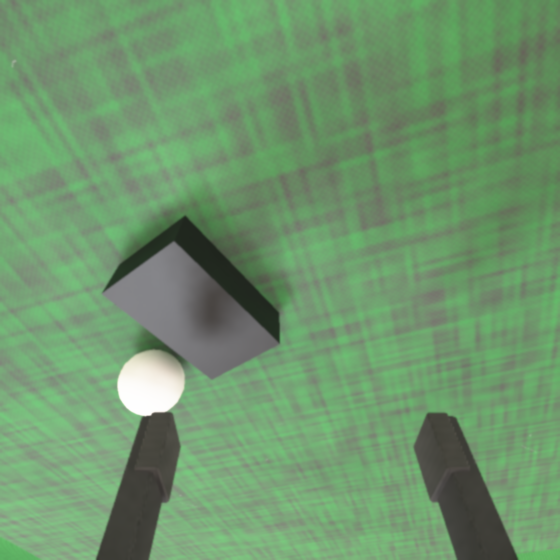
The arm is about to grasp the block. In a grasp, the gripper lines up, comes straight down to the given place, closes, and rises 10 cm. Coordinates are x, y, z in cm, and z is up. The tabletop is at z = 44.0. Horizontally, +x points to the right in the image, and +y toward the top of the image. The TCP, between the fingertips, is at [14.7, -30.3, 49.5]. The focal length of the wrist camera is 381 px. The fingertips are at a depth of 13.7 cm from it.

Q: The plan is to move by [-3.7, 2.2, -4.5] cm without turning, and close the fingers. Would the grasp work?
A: Yes
